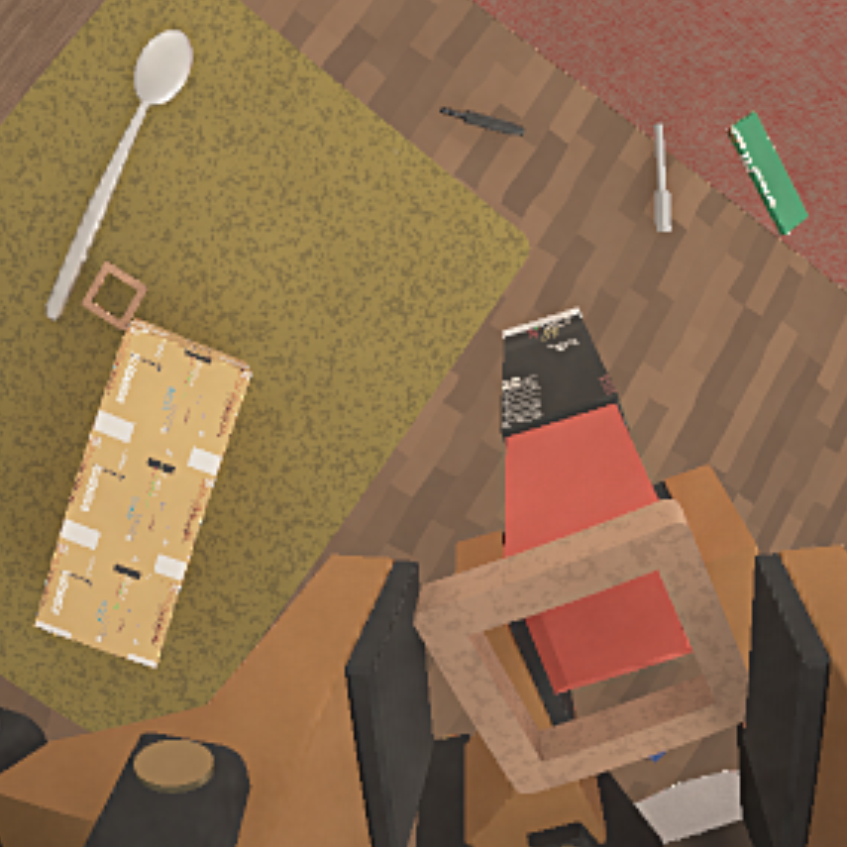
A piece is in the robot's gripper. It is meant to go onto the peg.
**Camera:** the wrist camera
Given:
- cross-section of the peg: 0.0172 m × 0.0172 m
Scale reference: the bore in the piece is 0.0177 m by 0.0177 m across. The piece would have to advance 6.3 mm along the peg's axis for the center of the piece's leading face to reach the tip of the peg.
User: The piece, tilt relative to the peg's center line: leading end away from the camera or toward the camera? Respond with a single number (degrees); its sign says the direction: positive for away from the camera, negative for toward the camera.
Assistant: -6

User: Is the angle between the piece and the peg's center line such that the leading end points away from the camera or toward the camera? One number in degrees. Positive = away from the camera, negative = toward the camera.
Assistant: -6

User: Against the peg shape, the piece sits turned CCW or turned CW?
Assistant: CCW

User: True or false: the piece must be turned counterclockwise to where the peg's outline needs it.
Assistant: False

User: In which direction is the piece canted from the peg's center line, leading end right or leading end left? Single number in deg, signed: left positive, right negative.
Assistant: 0

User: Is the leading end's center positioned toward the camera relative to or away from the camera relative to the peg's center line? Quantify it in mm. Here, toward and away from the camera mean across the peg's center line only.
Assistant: Toward, 1 mm

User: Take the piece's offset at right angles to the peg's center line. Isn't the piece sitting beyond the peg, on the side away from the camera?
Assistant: No

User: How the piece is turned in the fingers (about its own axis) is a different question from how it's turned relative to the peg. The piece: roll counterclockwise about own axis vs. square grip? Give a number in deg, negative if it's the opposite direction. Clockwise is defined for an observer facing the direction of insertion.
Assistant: 20

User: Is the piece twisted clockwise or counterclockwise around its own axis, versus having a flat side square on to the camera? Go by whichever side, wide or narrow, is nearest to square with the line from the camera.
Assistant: Counterclockwise

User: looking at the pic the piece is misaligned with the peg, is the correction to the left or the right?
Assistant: to the right
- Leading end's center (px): (591, 643)
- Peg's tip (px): (610, 618)
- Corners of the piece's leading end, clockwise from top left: (412, 586), (675, 492), (752, 684), (518, 764)
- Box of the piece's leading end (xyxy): [412, 492, 752, 764]
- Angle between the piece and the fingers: 8°
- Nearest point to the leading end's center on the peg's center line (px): (617, 648)
